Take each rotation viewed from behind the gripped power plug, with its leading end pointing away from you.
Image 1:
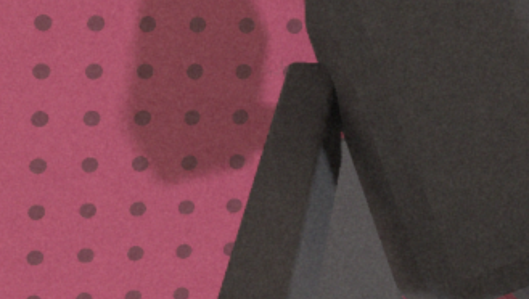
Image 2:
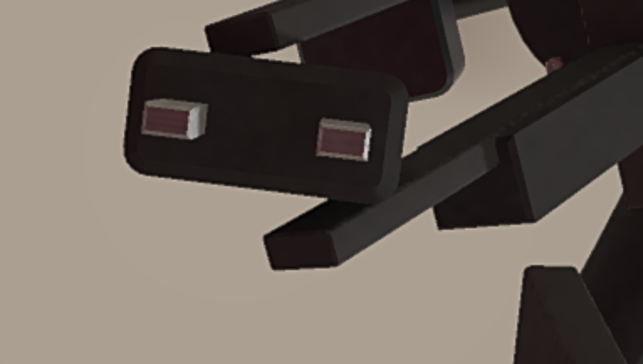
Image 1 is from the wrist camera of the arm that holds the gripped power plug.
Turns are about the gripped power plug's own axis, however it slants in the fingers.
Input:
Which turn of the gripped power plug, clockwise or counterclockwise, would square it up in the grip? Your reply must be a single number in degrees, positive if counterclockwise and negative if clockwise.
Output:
-22
